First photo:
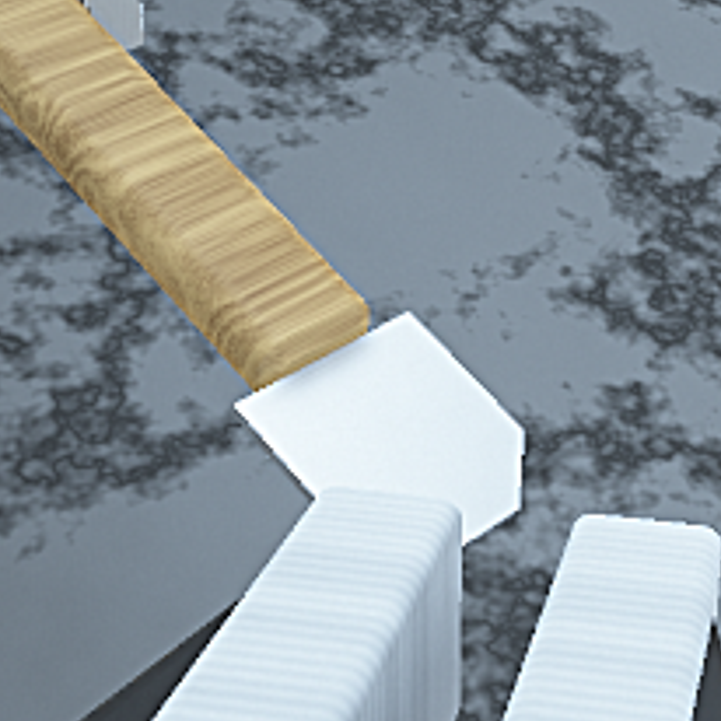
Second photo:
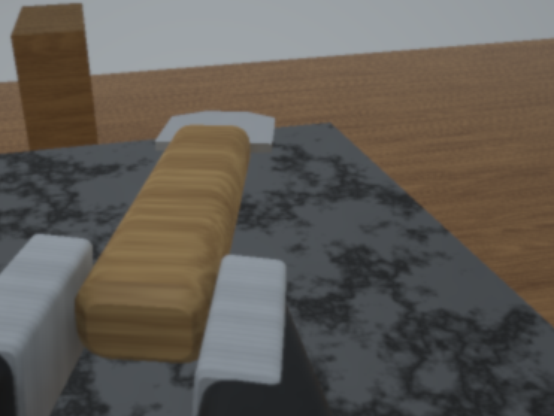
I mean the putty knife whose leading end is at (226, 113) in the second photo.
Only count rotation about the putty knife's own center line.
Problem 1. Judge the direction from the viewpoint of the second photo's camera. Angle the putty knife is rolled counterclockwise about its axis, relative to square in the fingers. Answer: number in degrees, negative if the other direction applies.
4.3
